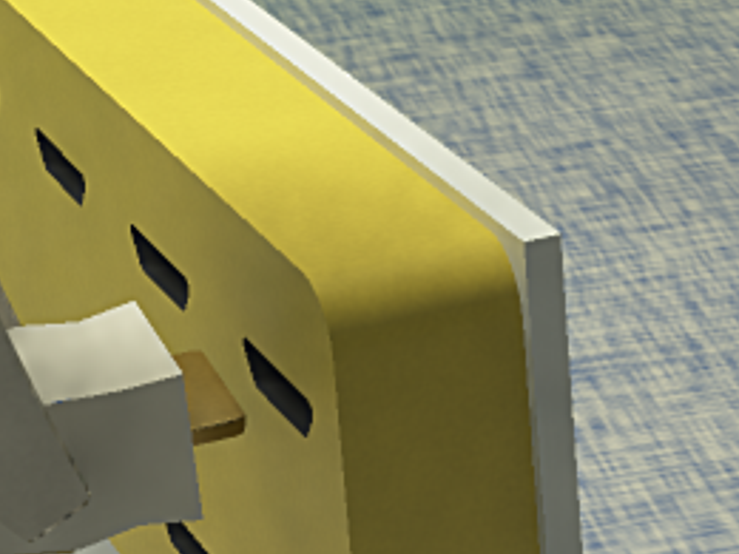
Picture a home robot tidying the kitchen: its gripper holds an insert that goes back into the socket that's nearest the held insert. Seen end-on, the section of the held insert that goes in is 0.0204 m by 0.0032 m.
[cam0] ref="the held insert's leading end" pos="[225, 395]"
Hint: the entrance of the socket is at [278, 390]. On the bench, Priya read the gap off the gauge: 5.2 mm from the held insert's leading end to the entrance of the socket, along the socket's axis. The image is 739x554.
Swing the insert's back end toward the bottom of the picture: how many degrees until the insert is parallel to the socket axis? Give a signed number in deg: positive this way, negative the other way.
0.0
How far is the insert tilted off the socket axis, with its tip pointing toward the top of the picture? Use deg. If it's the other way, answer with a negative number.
0.0
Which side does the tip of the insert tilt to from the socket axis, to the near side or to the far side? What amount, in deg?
4.8° to the near side
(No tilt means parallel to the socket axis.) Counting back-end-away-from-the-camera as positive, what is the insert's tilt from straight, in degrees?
4.8 degrees
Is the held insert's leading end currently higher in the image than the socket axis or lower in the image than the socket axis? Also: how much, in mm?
0.8 mm higher
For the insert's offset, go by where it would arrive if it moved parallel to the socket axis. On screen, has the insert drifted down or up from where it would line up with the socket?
Up
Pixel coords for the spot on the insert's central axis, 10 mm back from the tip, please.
[131, 416]
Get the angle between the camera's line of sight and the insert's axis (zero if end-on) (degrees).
80.0
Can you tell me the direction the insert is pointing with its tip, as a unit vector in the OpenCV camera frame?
[0.91, -0.18, 0.36]
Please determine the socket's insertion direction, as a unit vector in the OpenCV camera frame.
[0.88, -0.17, 0.44]
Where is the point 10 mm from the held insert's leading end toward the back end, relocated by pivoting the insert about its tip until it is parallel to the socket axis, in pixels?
[133, 416]
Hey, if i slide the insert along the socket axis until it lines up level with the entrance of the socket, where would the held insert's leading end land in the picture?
[272, 384]
